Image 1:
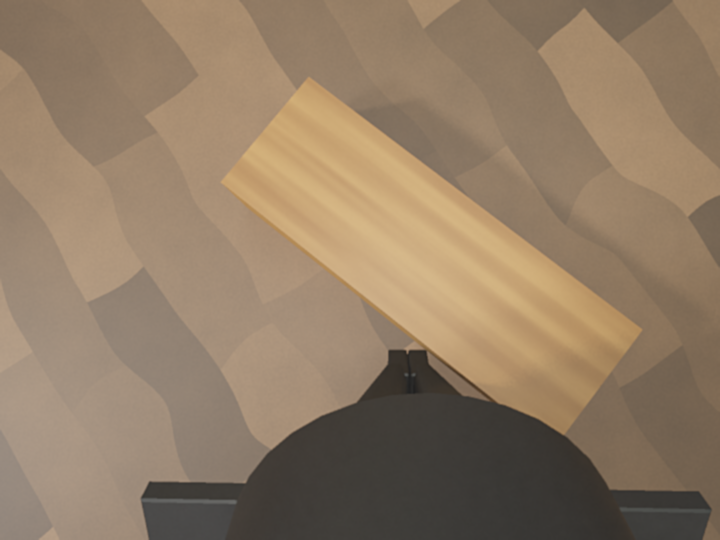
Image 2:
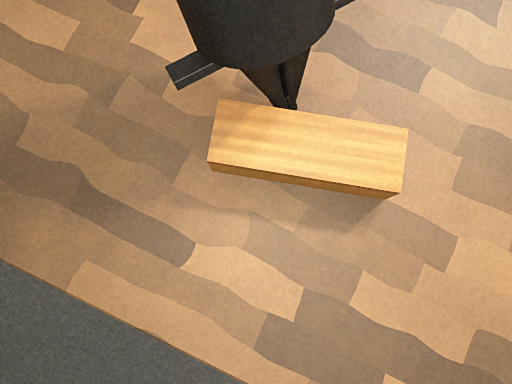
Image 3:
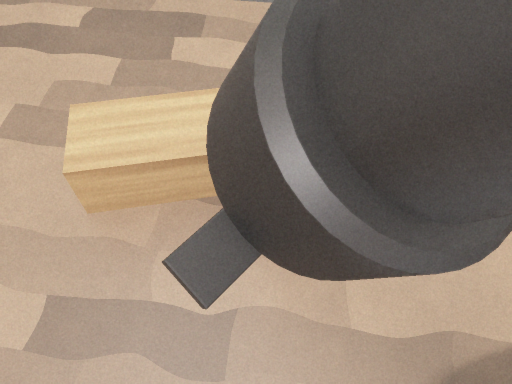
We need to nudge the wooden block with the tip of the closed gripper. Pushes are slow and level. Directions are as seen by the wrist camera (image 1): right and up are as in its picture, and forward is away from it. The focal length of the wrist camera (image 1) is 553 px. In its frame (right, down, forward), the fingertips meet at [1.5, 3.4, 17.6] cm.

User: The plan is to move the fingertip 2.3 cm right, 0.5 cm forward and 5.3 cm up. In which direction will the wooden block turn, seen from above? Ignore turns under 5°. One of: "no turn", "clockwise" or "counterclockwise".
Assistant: counterclockwise

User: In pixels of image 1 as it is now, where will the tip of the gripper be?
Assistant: [475, 212]

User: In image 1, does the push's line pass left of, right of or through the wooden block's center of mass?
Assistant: Right of it
